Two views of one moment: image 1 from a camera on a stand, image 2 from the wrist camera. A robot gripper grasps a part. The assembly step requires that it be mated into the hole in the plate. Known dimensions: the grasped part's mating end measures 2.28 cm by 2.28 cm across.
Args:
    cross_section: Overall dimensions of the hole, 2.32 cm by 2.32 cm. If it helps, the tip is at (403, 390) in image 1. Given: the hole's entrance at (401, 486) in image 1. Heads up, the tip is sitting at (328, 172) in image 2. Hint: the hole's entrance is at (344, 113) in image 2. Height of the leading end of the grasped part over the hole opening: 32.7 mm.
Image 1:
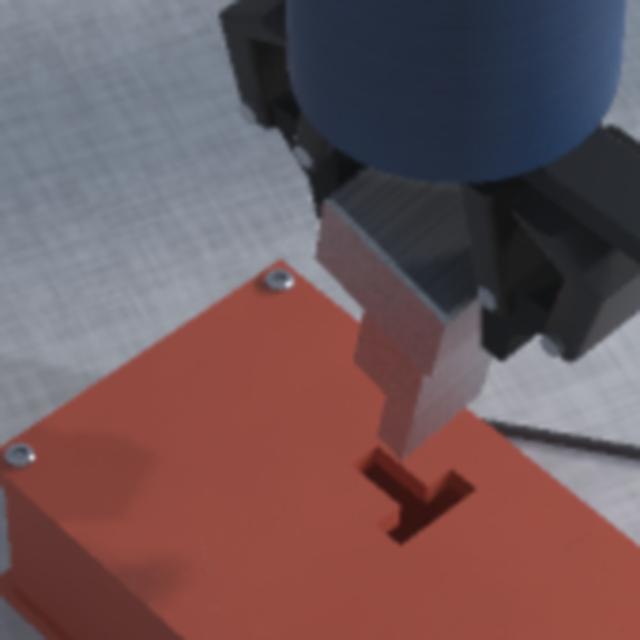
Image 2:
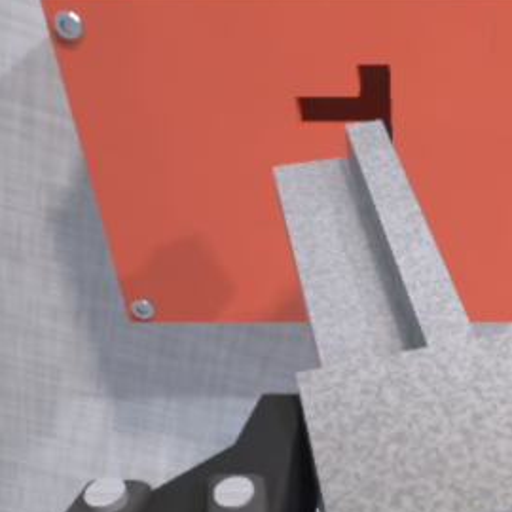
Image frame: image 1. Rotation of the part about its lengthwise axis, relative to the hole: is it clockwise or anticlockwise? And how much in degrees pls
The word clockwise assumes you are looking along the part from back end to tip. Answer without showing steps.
0°
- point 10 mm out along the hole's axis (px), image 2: (340, 127)
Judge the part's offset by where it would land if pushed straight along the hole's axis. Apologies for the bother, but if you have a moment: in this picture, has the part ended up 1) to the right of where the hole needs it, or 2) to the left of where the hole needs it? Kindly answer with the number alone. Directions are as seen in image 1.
2
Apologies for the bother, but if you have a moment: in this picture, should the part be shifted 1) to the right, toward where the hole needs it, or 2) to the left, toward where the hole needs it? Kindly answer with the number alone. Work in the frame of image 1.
1
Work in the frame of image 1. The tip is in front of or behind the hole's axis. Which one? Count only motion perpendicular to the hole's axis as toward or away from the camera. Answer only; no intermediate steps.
in front
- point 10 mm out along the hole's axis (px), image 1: (403, 456)
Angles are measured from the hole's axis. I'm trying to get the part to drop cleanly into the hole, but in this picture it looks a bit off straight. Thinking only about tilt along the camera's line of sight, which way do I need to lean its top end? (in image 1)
Away from the camera
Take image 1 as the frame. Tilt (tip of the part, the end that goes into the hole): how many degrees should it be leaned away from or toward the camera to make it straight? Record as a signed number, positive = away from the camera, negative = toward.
-20°
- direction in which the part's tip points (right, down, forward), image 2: [-0.28, -0.71, 0.64]
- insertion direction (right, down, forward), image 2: [0.00, -0.58, 0.81]
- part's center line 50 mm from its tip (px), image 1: (426, 300)
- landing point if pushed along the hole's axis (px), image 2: (343, 118)
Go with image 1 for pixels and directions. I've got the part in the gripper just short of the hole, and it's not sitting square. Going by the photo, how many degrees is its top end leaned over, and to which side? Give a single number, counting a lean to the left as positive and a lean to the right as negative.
-4°
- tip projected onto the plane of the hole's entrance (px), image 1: (396, 488)
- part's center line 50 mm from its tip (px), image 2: (383, 341)
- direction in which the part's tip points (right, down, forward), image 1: [-0.03, 0.38, 0.92]
